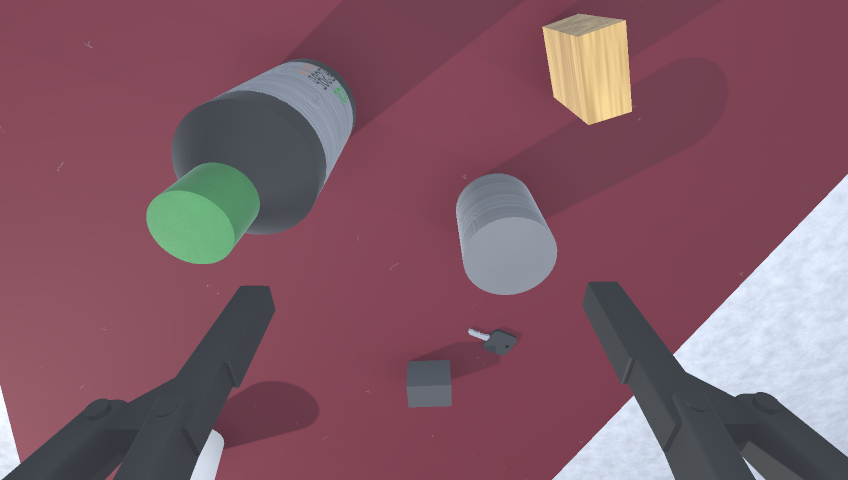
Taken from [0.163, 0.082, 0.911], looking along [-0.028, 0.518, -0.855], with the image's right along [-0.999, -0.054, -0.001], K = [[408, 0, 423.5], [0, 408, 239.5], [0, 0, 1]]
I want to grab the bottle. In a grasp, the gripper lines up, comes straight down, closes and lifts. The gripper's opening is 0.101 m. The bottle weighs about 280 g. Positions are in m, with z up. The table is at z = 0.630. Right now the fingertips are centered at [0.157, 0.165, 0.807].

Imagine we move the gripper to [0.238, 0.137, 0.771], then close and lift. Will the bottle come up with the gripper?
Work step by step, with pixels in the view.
Open fingertips: [68, 162] and [348, 157]
Their height above the table: 0.141 m
Way in: clear.
The fingers overlap it by 0.023 m from their tips.
They only catch its edge, so the first finger pushes it aside.
Answer: No

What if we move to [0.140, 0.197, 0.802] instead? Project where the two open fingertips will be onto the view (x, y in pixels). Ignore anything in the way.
[334, 356] and [603, 354]

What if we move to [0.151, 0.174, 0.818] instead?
[284, 341] and [608, 338]

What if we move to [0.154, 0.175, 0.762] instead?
[315, 247] and [549, 244]

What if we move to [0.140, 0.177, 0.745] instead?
[355, 234] and [569, 231]

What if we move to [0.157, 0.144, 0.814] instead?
[255, 255] and [611, 250]

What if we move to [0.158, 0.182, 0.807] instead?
[275, 334] and [568, 330]

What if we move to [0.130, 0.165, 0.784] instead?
[365, 260] and [635, 257]
